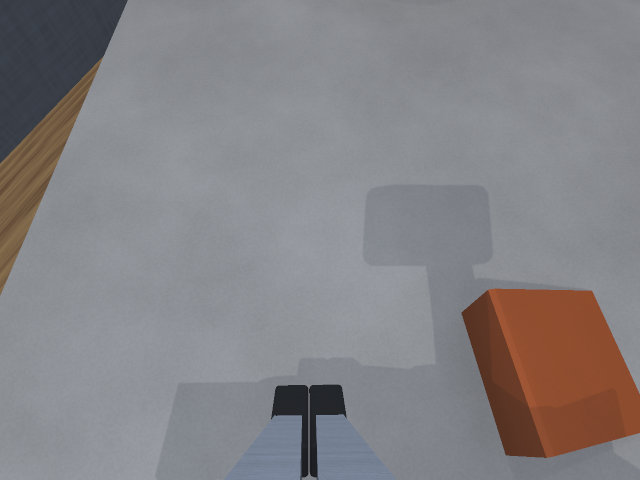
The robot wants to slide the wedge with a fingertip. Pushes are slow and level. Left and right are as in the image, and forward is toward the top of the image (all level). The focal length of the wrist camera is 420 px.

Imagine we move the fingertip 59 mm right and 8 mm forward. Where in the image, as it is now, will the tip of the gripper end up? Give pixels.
[530, 365]

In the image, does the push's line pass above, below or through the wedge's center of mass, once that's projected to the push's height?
Through it

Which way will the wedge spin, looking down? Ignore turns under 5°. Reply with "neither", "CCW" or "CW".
neither

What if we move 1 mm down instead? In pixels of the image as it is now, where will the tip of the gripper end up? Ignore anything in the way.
[308, 397]

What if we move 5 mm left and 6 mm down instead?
[290, 400]

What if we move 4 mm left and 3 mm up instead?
[294, 396]
